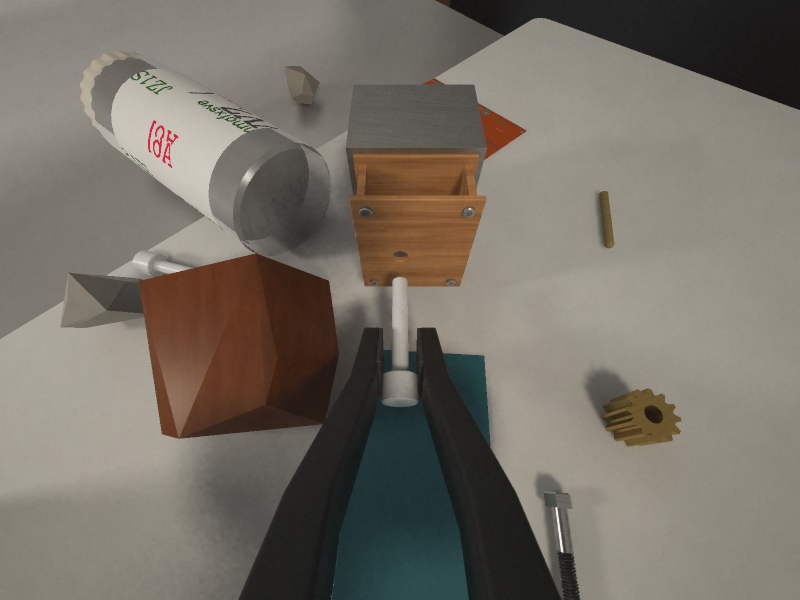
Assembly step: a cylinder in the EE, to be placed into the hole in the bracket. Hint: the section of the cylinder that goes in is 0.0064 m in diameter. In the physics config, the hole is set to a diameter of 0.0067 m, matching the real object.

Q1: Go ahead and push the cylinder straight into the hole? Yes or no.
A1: No. Shift the cylinder 1.9 mm nearer to the camera. Then guide it straight in.

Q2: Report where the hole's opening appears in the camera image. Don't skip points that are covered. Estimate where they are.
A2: x=400, y=256

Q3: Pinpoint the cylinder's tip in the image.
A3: x=399, y=280

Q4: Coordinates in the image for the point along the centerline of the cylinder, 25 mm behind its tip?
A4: x=399, y=333

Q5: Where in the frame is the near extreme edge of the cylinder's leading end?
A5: x=399, y=276

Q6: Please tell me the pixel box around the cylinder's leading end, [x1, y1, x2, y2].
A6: [392, 276, 407, 284]

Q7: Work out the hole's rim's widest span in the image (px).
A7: 15

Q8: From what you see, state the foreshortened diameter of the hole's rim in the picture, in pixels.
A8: 9

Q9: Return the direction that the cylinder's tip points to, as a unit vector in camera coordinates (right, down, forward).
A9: [0.00, -0.87, 0.50]

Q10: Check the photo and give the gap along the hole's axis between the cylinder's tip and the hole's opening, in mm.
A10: 11.4

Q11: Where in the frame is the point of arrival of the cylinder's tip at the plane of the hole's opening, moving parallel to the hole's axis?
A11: x=399, y=259
